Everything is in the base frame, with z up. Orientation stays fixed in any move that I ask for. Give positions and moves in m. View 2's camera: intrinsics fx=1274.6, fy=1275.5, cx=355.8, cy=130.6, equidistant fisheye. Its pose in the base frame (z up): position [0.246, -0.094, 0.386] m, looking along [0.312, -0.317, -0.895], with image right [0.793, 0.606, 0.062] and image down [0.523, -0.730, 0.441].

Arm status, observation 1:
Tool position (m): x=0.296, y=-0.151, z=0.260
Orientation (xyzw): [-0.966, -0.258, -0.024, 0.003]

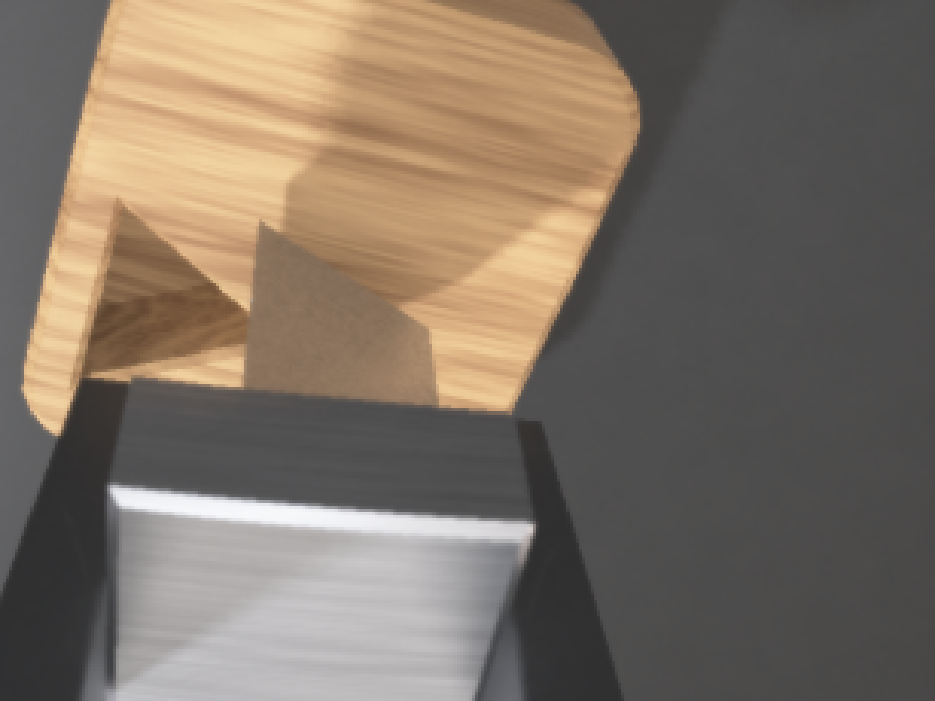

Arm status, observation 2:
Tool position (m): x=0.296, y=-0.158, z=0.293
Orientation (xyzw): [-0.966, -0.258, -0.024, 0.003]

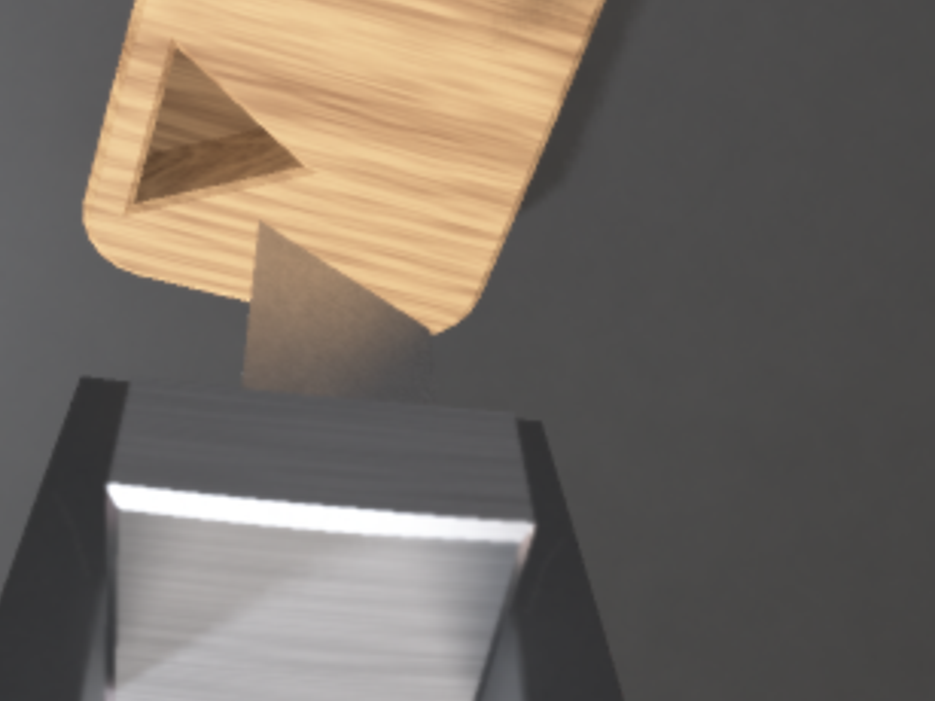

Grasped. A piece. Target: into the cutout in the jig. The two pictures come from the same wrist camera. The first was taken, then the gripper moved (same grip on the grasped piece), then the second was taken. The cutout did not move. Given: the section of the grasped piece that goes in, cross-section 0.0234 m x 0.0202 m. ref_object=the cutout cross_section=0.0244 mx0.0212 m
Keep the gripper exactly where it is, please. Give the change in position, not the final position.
x=0.000, y=0.000, z=0.000

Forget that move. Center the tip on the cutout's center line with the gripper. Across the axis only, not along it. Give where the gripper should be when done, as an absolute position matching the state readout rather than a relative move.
x=0.283, y=-0.163, z=0.293

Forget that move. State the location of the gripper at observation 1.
x=0.296, y=-0.151, z=0.260
